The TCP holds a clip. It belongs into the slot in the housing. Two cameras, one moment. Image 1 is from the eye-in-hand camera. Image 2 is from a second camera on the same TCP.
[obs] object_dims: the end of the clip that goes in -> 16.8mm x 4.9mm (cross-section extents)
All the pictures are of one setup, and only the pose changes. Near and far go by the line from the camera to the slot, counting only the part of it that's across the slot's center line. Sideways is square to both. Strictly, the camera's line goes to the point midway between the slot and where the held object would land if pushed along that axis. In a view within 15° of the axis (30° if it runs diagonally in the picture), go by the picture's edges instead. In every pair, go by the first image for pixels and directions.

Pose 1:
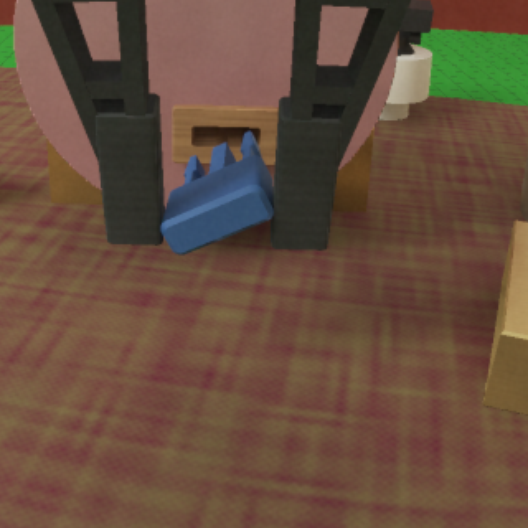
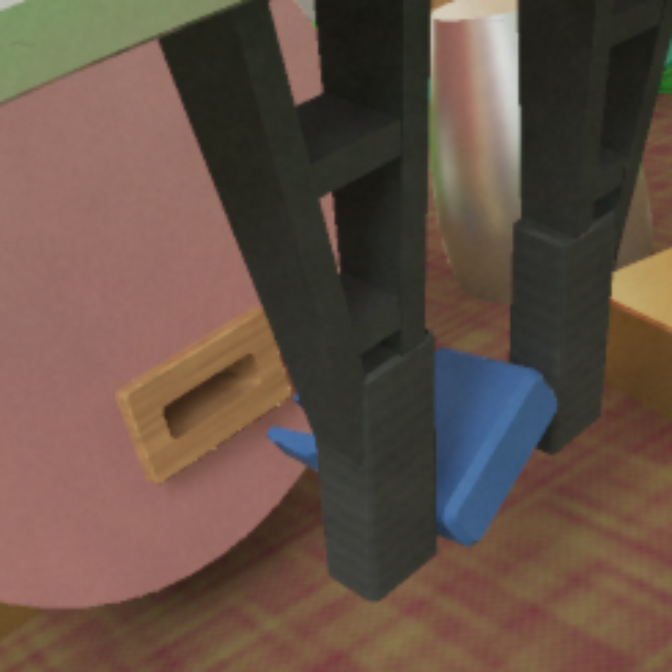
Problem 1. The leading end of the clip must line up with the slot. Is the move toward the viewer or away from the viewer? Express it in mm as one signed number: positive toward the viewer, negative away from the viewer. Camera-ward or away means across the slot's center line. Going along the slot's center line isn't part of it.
-4
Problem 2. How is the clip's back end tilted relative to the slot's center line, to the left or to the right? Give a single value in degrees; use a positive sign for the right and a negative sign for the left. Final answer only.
-1
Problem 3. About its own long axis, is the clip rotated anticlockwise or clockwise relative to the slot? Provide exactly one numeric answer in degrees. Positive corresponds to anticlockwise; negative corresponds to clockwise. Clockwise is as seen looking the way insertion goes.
27
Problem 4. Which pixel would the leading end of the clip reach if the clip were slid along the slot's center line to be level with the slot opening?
[226, 122]

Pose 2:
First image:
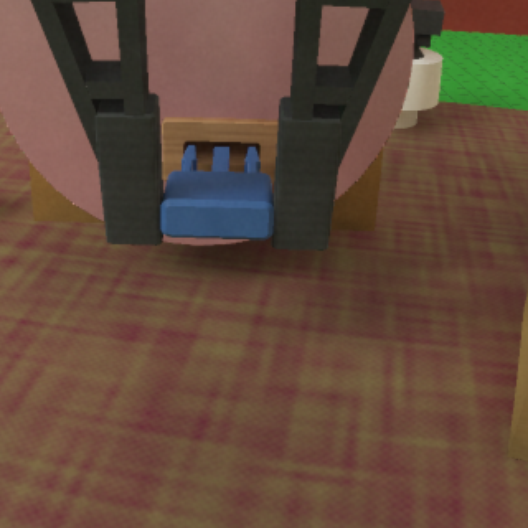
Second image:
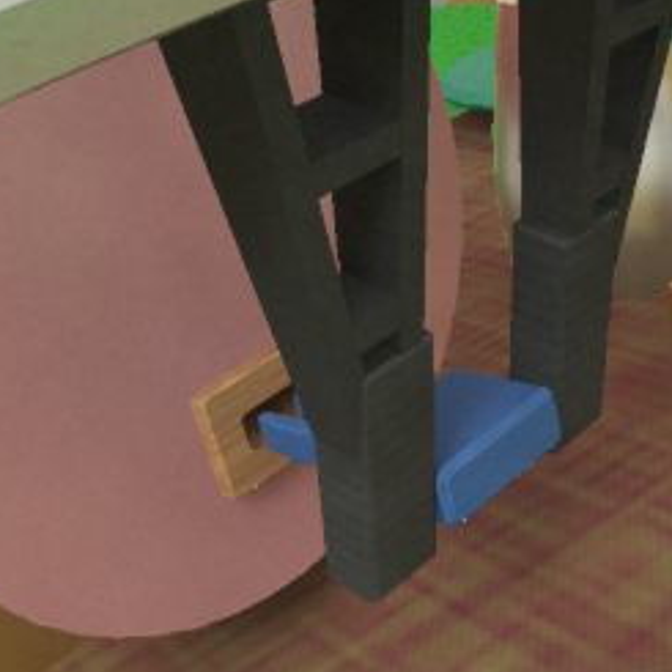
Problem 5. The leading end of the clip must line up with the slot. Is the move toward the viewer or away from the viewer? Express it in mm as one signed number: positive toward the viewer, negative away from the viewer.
0
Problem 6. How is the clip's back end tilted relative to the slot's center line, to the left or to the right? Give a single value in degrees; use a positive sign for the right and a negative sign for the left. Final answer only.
0
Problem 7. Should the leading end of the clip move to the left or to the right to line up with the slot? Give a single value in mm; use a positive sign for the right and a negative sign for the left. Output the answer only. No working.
0
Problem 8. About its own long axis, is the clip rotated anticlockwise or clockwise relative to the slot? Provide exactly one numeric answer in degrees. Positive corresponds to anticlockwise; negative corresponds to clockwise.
0
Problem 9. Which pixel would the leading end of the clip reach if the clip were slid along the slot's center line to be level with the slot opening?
[221, 153]

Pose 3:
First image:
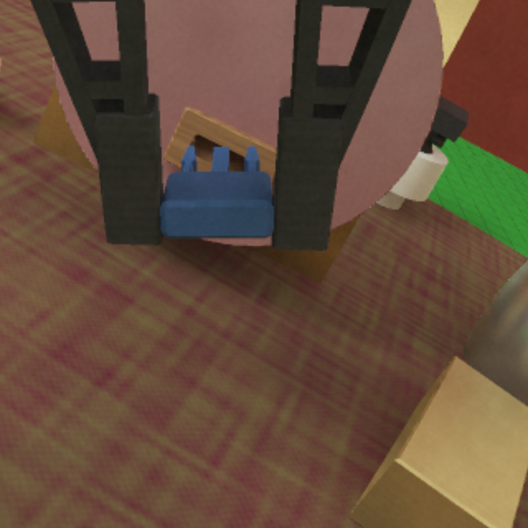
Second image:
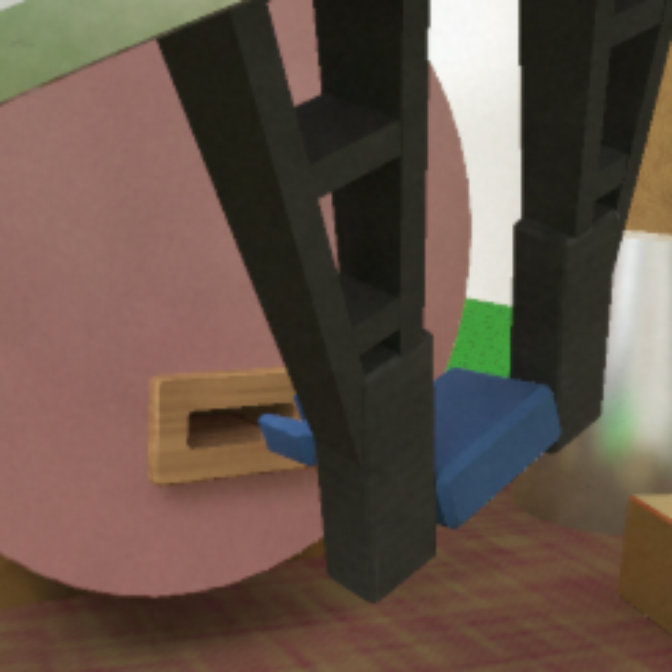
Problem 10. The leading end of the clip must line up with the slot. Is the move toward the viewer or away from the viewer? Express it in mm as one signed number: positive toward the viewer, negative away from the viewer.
-6
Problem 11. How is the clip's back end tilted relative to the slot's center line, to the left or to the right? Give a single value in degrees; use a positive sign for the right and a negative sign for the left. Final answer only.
8
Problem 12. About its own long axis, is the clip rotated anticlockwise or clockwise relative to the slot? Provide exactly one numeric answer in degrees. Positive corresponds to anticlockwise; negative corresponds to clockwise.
25
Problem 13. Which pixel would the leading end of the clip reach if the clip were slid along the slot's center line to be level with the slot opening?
[232, 135]

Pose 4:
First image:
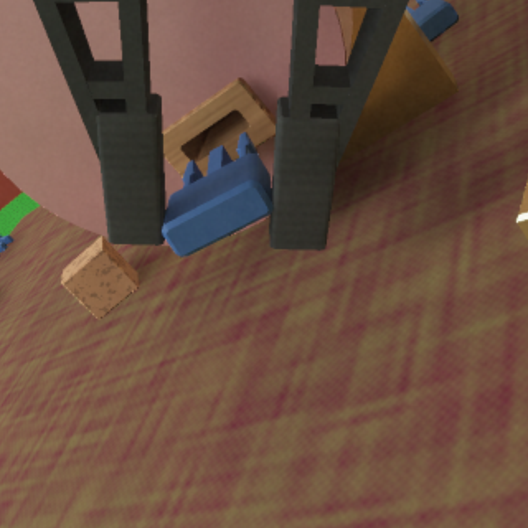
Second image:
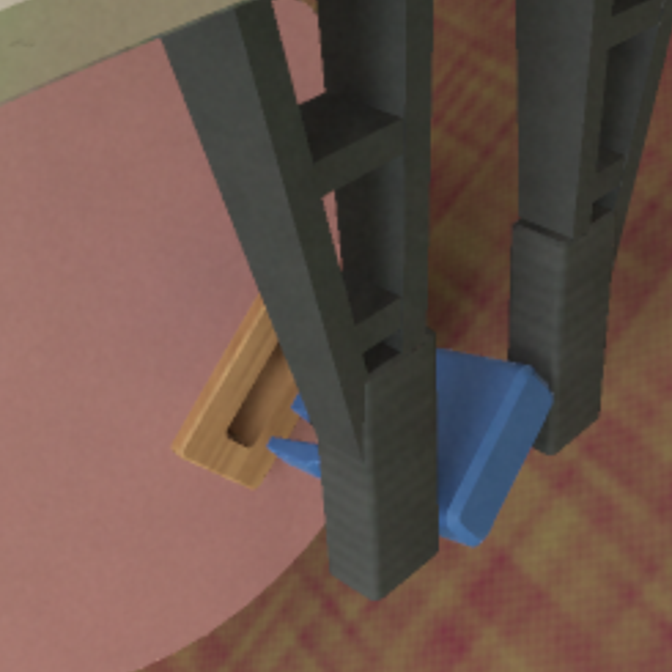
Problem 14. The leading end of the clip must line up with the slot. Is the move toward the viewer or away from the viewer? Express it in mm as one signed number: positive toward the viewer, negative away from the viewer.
2
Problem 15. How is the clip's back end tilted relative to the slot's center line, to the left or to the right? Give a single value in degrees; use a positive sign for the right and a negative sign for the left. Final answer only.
6
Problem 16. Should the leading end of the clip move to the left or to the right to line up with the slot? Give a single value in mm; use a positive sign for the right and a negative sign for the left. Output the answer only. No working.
-3
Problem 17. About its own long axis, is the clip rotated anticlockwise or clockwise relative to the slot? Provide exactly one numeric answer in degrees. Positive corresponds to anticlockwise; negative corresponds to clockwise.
-9
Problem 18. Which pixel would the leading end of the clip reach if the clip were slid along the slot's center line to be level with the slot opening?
[224, 148]

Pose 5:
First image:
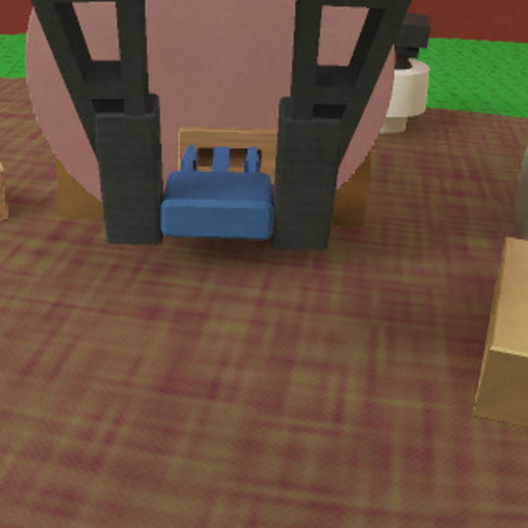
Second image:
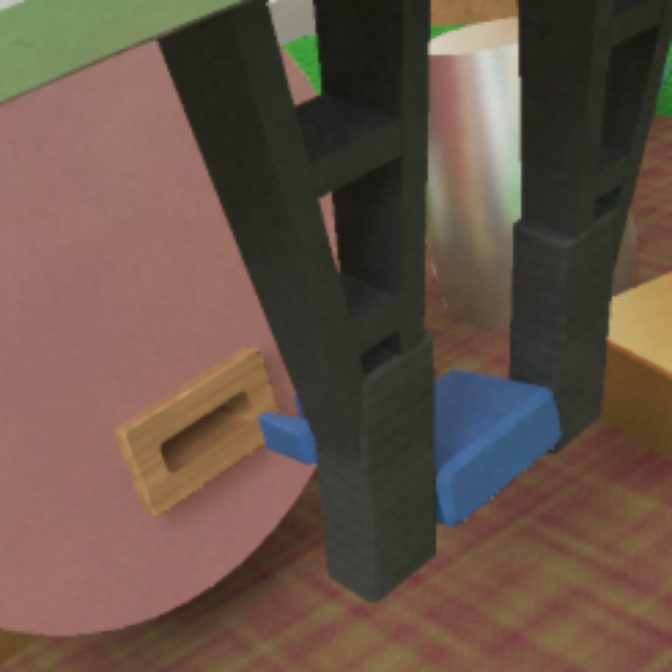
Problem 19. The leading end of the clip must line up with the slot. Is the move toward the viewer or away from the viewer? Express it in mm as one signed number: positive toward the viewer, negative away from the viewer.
-11
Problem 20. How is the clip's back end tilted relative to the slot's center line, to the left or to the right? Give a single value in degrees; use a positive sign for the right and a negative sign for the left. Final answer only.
0
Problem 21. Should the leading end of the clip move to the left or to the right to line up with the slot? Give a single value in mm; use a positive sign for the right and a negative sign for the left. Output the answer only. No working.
2
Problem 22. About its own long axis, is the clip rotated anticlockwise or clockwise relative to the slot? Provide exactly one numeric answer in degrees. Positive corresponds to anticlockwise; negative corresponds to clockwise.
0
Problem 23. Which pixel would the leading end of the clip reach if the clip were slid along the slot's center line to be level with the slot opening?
[224, 118]
